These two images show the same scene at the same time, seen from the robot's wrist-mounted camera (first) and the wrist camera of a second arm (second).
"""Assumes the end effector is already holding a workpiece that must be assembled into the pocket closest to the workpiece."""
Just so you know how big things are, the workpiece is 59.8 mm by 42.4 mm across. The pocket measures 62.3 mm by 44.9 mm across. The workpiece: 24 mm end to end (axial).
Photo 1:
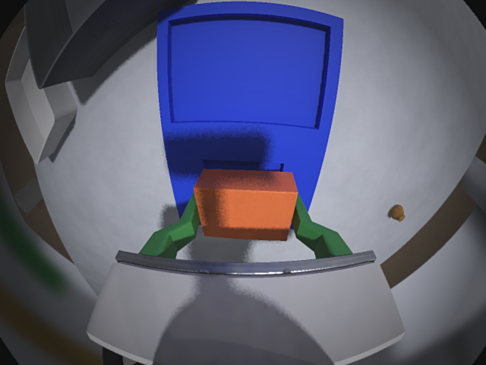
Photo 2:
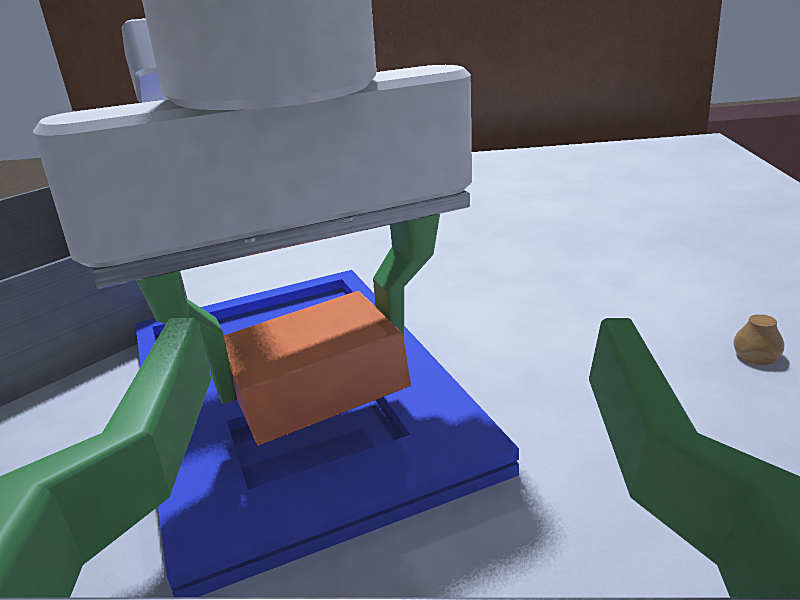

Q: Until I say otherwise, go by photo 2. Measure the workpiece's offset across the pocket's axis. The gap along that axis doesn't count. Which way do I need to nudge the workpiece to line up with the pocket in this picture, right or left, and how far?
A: Left, 4.0 mm
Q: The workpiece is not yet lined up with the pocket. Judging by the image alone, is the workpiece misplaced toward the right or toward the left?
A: Toward the right
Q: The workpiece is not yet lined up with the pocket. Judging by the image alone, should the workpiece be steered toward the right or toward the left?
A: Toward the left
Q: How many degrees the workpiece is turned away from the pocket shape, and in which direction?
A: 2° counterclockwise
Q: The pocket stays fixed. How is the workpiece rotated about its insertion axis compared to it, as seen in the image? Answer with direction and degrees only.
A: counterclockwise 2 degrees
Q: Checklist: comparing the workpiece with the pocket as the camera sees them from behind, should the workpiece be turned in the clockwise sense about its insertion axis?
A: Yes
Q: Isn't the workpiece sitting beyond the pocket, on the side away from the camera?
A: Yes
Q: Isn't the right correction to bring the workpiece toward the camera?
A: Yes
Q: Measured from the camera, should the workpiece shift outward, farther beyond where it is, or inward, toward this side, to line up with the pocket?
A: Inward
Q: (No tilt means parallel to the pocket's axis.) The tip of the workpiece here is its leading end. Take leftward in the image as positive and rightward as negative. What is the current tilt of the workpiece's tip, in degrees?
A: -3°
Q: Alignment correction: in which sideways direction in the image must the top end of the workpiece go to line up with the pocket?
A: Right
